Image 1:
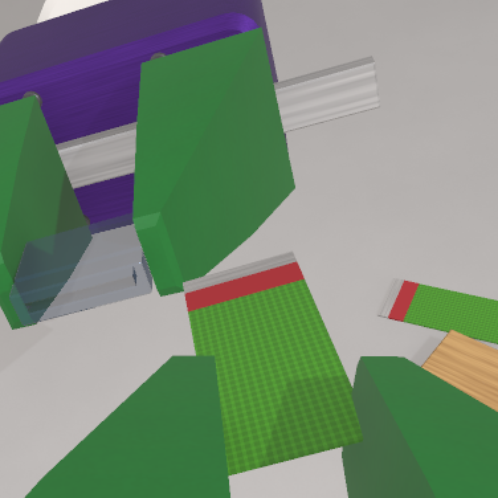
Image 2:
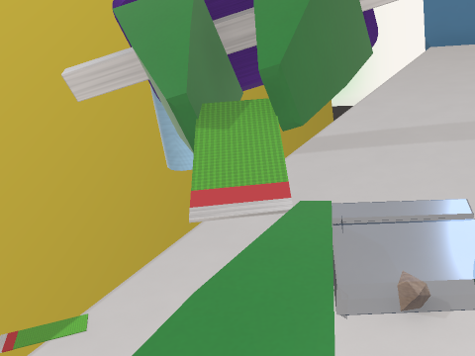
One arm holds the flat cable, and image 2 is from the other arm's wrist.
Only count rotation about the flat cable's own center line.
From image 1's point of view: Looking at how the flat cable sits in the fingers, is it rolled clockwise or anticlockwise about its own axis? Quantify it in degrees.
16 degrees anticlockwise
